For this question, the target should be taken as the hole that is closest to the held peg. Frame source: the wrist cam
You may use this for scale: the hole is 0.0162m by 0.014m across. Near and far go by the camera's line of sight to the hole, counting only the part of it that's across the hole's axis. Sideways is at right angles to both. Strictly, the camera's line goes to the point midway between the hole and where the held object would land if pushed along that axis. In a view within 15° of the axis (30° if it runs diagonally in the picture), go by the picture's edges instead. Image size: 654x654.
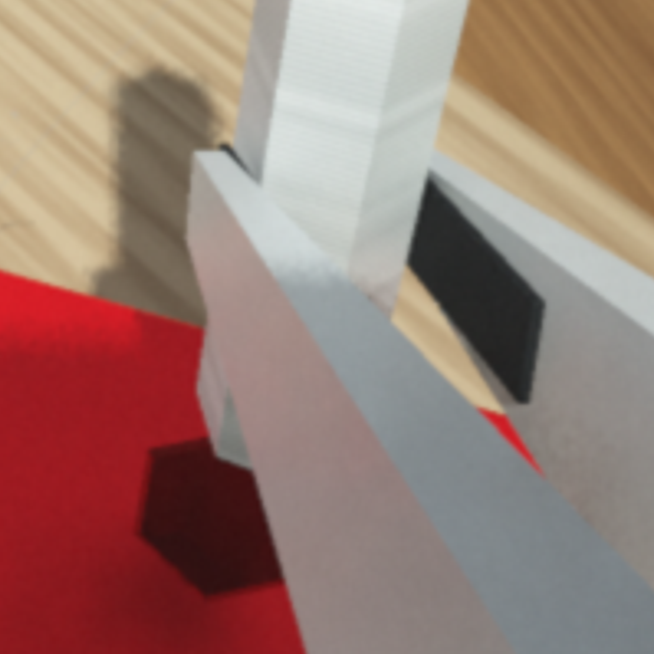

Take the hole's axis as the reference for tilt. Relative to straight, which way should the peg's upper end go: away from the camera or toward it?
Its upper end should go toward the camera.
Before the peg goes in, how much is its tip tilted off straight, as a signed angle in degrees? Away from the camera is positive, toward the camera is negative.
-10°
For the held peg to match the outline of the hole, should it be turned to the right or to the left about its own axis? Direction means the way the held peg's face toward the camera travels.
left
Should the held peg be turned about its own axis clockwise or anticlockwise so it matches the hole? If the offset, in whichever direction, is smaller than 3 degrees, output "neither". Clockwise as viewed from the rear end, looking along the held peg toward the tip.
clockwise
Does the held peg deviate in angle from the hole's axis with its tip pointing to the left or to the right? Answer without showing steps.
right
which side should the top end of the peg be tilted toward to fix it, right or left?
right
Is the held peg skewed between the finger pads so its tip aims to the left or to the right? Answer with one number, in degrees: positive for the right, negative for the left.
+3
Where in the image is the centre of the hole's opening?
(218, 514)
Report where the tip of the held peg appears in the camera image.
(276, 419)
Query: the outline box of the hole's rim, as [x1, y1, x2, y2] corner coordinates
[143, 441, 292, 591]
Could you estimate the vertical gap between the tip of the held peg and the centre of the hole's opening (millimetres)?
22.5
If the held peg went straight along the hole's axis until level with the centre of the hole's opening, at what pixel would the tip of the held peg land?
(220, 518)
